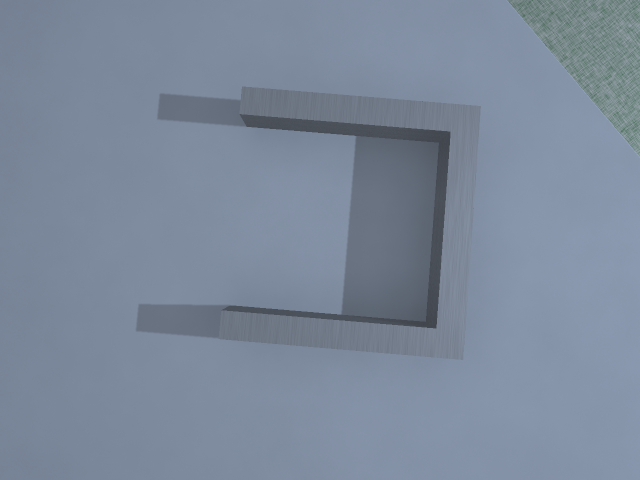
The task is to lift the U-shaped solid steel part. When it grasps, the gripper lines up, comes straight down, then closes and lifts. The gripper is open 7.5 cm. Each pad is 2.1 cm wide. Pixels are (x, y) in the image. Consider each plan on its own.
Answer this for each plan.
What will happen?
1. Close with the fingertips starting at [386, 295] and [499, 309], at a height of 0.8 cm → It swings in the fingers, since they grip too far from its center of mass.
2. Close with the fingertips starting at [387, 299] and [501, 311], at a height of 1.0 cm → It swings in the fingers, since they grip too far from its center of mass.
